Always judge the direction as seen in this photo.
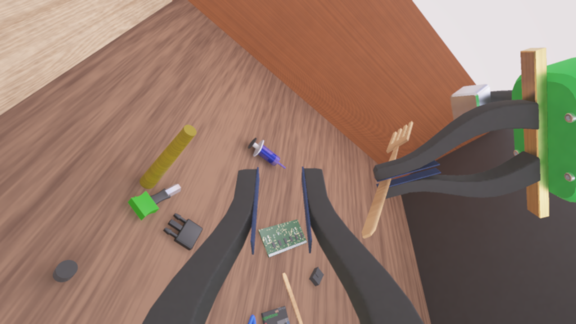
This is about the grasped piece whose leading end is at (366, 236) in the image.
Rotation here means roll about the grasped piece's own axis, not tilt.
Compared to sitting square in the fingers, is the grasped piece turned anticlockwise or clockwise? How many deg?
26.4° anticlockwise
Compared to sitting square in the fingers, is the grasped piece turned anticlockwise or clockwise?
Anticlockwise
